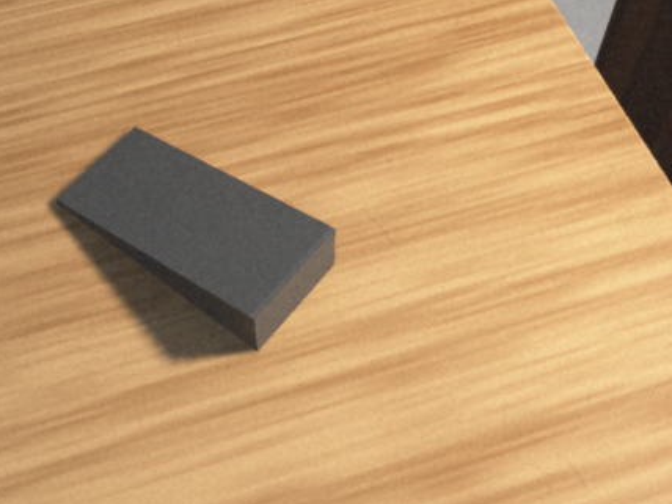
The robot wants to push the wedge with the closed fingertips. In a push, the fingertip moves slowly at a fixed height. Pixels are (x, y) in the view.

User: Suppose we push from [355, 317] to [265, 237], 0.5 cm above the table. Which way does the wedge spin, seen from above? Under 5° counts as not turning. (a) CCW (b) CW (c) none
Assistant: a
